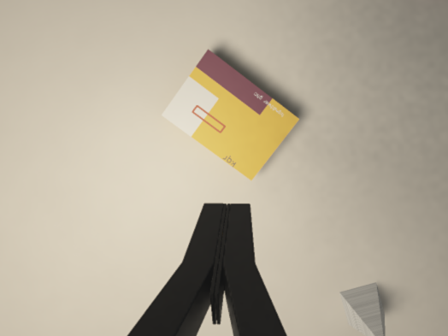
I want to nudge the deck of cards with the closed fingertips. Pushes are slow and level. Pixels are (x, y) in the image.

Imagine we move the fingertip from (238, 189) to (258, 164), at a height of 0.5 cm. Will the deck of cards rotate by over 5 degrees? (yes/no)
yes
